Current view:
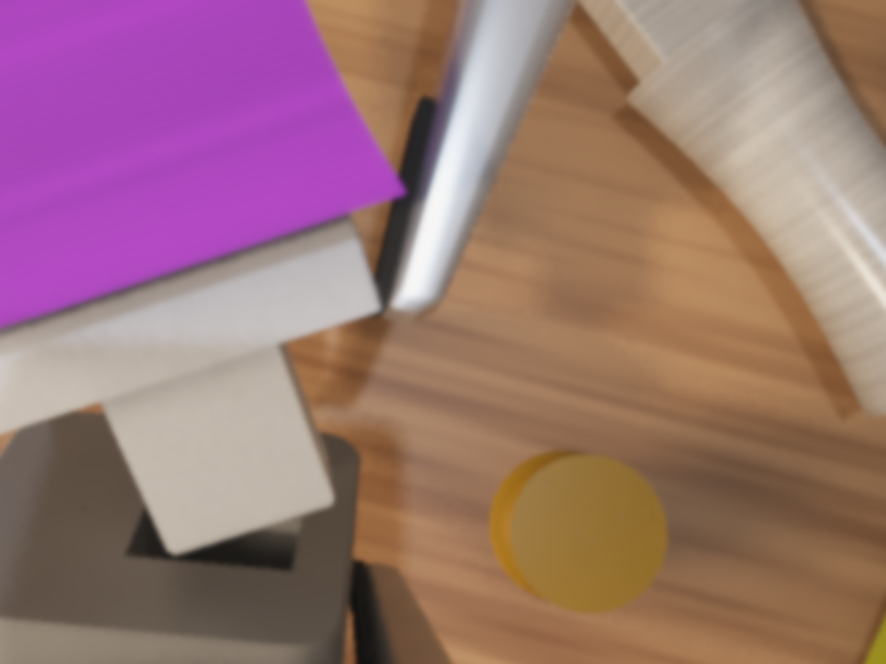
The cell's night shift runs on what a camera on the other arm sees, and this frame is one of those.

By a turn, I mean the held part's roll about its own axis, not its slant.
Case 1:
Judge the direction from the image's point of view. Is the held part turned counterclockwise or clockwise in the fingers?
Counterclockwise
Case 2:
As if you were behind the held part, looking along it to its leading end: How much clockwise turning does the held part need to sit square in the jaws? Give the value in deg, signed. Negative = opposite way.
9
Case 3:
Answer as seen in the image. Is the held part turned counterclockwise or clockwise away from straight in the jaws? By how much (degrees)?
9° counterclockwise
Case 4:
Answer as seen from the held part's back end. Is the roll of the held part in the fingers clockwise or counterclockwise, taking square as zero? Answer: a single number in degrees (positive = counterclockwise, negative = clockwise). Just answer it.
9
